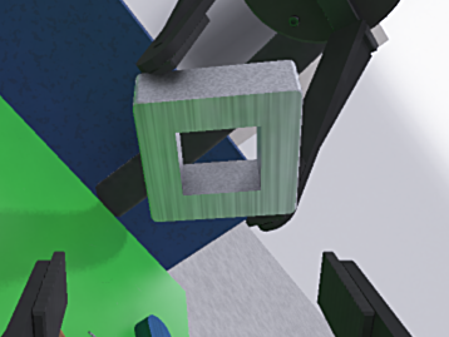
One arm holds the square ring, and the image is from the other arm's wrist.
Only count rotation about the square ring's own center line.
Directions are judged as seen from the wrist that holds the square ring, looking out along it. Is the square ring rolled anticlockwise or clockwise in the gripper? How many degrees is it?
31° anticlockwise
